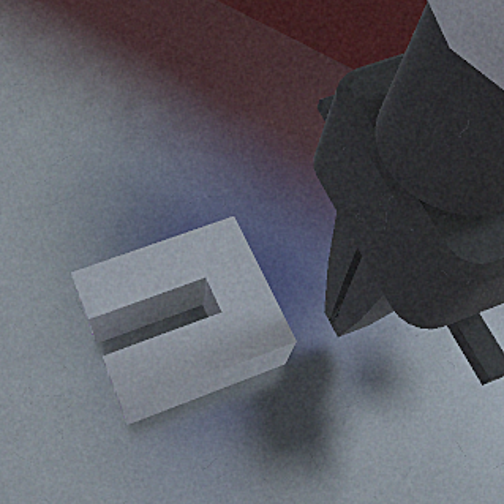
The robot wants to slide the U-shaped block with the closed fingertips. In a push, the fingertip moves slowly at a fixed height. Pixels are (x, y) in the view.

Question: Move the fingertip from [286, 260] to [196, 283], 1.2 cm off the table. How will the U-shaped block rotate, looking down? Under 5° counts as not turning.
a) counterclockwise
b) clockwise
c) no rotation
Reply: a
